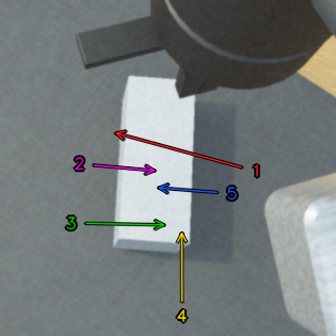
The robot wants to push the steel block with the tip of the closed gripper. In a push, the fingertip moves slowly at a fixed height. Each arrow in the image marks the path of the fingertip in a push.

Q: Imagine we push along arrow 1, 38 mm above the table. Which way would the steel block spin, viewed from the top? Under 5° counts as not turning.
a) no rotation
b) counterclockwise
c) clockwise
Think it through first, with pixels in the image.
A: The push goes from [241, 167] to [116, 133].
In the image, it goes mostly left.
The center of mass is at [153, 166].
The push's line passes above the center of mass.
Pushing left, above the center of mass, turns it counterclockwise.
Answer: b
